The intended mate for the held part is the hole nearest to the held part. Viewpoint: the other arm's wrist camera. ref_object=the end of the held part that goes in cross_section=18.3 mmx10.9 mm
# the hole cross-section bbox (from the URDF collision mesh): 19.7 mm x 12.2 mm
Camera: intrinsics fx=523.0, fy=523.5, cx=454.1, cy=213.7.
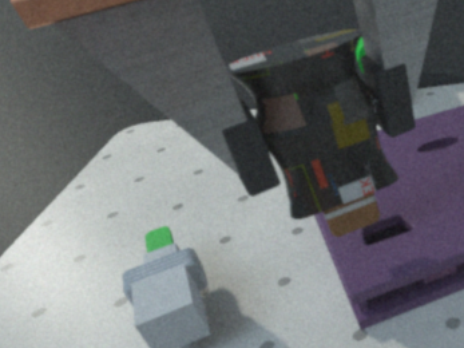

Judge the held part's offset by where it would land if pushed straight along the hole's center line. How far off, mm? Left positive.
11 mm
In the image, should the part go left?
No
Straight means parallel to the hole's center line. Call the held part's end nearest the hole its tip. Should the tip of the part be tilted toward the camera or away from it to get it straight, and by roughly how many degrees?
Away from the camera, 6°
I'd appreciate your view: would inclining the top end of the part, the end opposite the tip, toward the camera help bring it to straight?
Yes
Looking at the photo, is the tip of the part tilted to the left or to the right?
To the right.
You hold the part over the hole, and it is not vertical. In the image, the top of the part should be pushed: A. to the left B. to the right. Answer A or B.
B
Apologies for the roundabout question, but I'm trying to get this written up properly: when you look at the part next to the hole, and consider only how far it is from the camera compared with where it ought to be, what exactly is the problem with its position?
It's too close to the camera
